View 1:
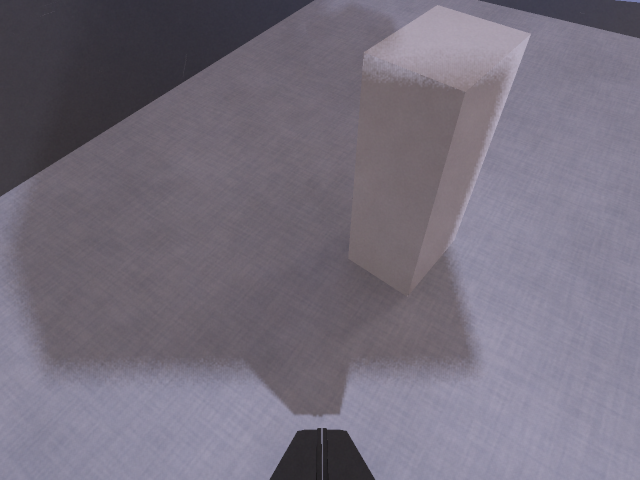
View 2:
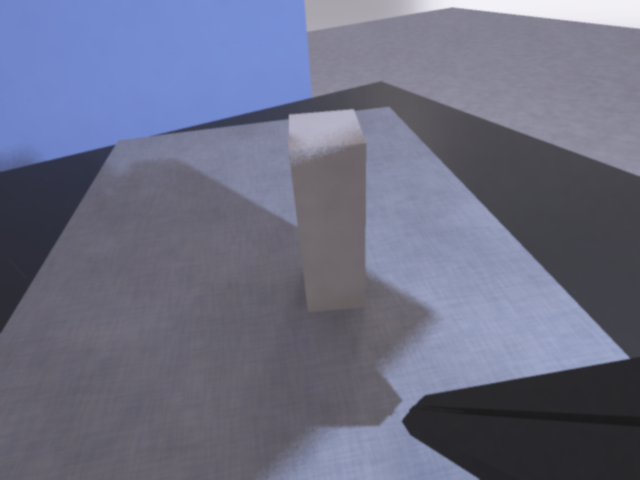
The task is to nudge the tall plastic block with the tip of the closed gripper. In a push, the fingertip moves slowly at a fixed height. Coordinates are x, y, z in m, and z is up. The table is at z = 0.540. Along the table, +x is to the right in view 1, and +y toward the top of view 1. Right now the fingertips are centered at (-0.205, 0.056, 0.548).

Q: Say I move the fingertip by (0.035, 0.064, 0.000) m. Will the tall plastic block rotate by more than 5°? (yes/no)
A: yes

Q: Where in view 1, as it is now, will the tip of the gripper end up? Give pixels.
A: (413, 259)

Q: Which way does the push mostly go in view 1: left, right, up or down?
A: up
